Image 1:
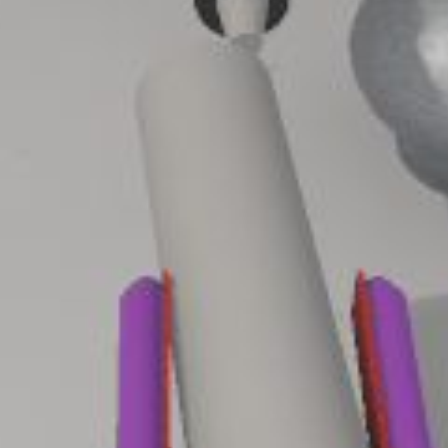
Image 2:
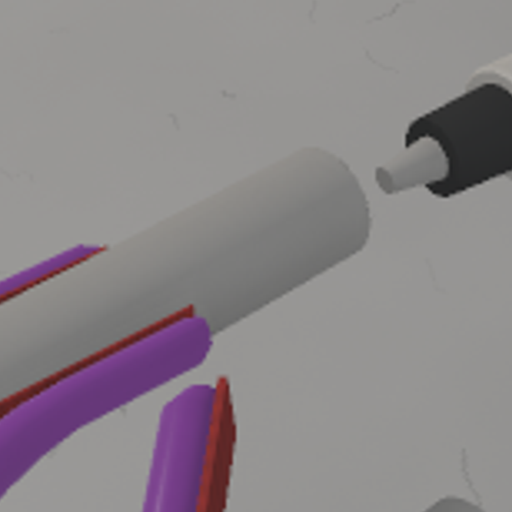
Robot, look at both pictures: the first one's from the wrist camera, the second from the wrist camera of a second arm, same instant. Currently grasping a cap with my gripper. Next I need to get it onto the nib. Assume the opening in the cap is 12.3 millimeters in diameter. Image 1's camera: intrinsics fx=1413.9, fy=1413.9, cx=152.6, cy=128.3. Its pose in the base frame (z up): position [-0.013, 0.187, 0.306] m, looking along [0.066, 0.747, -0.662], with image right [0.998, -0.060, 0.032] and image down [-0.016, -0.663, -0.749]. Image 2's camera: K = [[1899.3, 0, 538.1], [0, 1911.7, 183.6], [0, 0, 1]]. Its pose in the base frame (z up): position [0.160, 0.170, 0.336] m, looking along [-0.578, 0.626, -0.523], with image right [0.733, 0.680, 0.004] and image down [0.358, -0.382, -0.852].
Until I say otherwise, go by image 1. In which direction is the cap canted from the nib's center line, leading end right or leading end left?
left

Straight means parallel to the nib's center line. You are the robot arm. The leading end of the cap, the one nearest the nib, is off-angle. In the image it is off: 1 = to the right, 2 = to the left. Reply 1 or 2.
2

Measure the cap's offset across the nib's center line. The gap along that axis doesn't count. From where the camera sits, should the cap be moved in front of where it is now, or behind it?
in front

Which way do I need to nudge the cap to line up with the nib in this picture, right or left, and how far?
Right, 4.8 mm

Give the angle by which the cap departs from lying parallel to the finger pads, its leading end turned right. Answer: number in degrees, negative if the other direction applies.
-6

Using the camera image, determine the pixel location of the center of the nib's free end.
[245, 45]

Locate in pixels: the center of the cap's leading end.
[203, 95]

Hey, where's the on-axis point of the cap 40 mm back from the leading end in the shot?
[264, 391]

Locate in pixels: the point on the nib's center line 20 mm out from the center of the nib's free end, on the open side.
[256, 172]

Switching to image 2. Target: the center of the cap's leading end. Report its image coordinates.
[330, 200]

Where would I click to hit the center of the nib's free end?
[384, 180]

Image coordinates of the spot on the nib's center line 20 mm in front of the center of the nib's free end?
[255, 240]

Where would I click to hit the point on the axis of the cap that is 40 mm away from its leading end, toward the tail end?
[74, 340]

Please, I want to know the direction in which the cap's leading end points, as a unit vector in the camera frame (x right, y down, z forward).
[0.65, -0.39, 0.66]

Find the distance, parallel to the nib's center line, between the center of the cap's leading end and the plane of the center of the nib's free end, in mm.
5.3 mm

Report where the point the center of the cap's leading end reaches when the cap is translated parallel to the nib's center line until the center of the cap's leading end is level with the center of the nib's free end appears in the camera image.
[362, 185]

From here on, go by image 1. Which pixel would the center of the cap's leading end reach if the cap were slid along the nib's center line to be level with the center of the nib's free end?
[202, 64]
